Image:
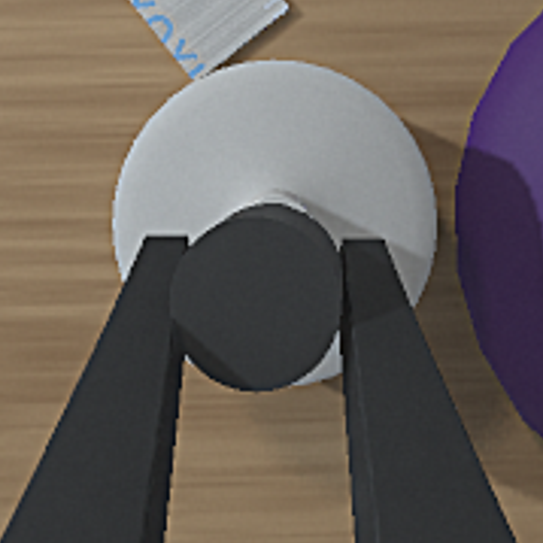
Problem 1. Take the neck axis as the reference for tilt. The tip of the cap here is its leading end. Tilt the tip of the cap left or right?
Left
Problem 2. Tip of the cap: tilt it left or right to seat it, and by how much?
Left by 5°
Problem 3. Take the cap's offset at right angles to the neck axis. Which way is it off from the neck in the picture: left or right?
Left
